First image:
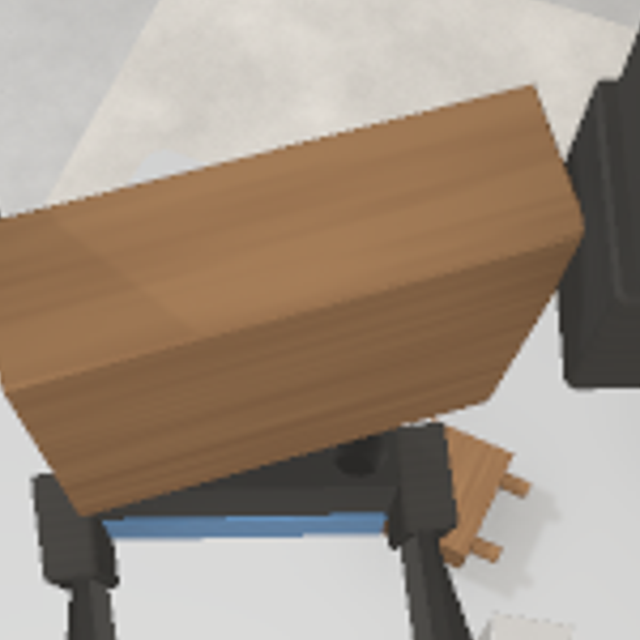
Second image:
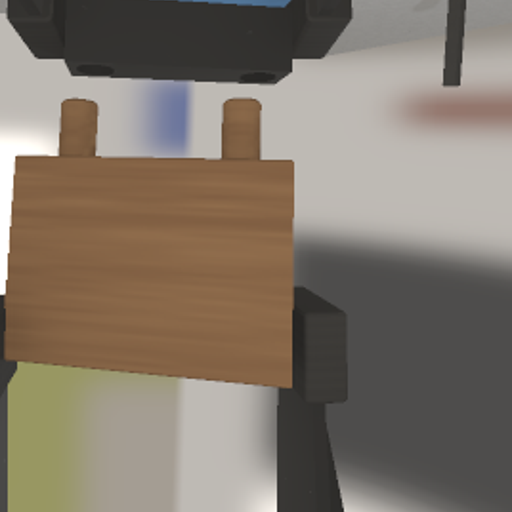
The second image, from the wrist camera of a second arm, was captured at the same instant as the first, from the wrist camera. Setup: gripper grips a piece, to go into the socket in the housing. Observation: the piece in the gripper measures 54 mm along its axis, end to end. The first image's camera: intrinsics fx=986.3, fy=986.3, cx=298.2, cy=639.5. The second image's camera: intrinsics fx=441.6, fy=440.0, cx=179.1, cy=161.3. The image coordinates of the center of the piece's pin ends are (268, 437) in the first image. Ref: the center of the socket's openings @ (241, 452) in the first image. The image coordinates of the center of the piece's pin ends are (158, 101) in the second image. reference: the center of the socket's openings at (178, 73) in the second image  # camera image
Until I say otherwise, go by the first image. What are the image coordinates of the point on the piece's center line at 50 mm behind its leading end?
(278, 251)
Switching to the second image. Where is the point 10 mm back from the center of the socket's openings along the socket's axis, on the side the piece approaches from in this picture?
(177, 119)
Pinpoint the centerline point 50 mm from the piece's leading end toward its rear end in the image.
(148, 341)
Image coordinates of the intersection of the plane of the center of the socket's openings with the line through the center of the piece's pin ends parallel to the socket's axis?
(159, 72)
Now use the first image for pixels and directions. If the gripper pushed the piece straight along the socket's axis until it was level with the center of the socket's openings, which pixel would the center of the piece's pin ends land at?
(268, 453)
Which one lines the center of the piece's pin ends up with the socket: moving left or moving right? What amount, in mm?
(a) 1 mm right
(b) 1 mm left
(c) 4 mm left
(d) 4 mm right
c
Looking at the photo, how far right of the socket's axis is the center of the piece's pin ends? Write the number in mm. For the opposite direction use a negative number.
+4
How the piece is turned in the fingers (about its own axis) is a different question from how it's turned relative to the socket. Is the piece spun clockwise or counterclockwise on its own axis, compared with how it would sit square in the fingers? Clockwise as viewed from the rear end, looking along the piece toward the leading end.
Counterclockwise
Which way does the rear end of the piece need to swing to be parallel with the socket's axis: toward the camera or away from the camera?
Away
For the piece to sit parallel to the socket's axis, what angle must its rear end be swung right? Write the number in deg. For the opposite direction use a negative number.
-1.2
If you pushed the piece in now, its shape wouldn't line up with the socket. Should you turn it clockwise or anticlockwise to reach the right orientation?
Turn it clockwise.
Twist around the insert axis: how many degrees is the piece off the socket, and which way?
15.7°, counterclockwise
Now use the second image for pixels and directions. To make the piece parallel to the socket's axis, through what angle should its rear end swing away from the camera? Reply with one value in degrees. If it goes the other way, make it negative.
+1.7
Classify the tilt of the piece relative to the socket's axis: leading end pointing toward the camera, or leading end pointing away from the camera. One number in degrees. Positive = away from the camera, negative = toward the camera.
+1.7
